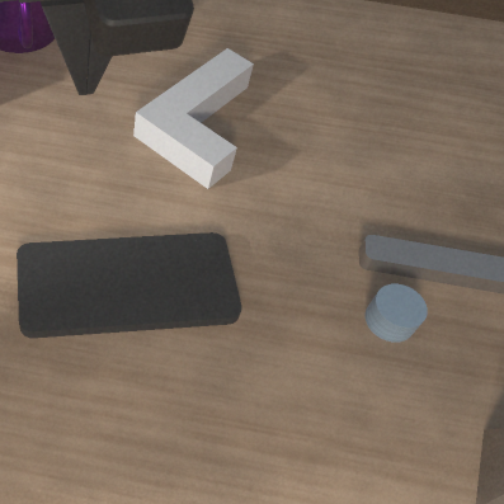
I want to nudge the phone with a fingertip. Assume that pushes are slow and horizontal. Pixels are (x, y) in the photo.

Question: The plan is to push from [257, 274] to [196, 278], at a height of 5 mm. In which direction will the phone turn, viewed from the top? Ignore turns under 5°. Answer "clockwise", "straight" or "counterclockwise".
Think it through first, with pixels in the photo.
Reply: In the photo, it goes mostly left.
The center of mass is at [127, 282].
The push's line passes through the center of mass.
Pushing left, through the center of mass, slides it with almost no turn.
Answer: straight
